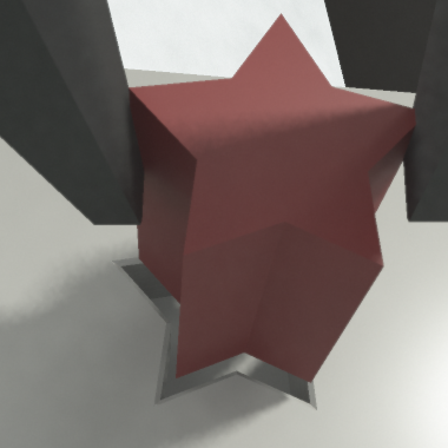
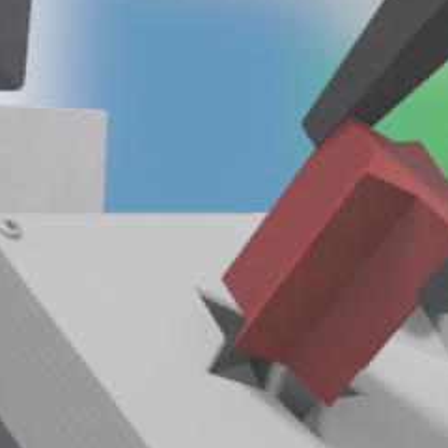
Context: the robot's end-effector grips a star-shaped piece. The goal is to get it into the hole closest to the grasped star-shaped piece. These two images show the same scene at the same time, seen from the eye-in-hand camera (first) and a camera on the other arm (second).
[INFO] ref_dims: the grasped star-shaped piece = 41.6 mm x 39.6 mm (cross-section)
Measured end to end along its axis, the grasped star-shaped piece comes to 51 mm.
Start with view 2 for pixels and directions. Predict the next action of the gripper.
It's lined up and straight, so push it straight in.
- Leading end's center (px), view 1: [244, 295]
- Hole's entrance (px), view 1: [237, 304]
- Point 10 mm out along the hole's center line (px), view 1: [242, 284]
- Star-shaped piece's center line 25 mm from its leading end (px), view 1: [259, 234]
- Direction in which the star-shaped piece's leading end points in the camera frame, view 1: [-0.14, 0.33, 0.93]
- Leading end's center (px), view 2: [290, 338]
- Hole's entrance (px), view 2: [278, 358]
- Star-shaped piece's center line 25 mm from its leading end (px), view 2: [350, 261]
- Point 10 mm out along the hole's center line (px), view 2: [301, 328]
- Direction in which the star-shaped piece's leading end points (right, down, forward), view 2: [-0.57, 0.72, 0.40]
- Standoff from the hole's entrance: 6 mm
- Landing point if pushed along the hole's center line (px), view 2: [277, 355]
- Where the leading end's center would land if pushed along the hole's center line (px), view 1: [241, 306]
